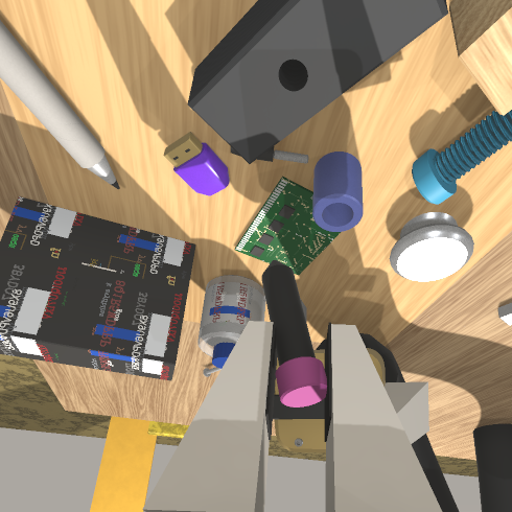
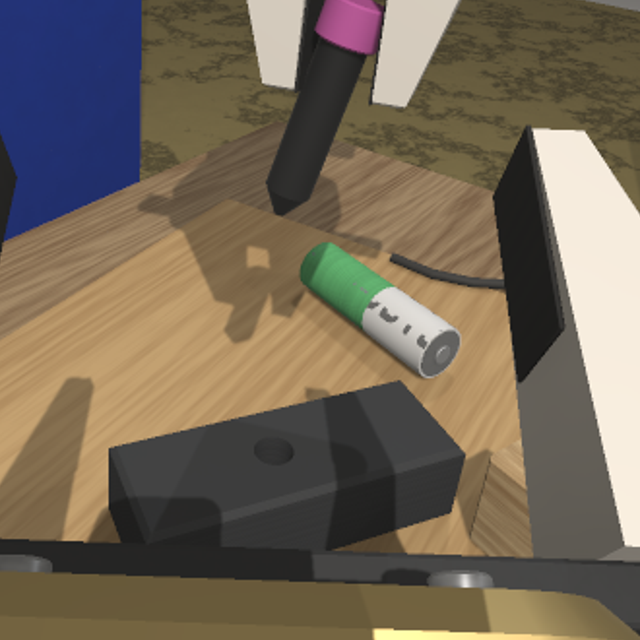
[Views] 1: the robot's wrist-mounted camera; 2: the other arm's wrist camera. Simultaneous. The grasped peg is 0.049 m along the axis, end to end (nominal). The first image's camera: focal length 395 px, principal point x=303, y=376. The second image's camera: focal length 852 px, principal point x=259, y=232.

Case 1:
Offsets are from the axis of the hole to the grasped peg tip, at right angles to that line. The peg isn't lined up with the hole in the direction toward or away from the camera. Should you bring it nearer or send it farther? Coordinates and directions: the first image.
Nearer

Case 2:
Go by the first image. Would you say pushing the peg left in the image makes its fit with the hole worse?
Yes

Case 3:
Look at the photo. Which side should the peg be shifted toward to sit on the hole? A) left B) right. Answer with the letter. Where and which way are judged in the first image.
B

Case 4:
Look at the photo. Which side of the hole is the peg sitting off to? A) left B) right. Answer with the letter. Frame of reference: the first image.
A

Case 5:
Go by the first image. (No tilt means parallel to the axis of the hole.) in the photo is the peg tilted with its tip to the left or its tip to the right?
left

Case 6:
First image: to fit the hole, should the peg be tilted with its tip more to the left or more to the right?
right

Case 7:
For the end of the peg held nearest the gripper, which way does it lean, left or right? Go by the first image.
right

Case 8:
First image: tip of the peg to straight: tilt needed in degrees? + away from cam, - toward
-7°

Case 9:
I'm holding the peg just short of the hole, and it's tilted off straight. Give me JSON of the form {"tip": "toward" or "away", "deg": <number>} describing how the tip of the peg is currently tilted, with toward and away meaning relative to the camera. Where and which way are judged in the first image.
{"tip": "away", "deg": 7}
